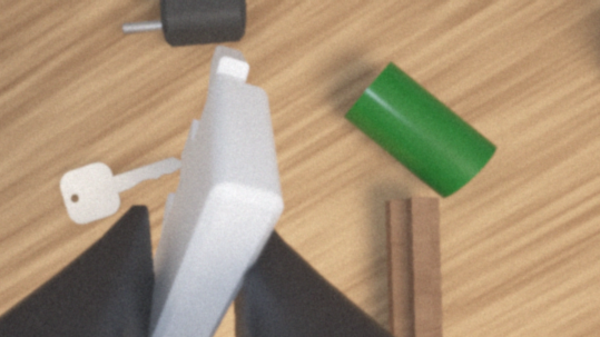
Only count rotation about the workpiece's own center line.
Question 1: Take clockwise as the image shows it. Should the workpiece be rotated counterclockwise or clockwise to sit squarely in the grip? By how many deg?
16.9° counterclockwise
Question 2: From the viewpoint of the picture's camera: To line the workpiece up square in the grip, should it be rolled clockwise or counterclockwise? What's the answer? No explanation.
counterclockwise
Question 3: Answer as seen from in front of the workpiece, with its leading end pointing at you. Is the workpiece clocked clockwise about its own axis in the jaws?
no
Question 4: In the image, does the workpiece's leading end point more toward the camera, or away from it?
away
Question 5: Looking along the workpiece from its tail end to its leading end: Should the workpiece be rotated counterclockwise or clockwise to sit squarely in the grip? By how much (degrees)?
16.9° counterclockwise
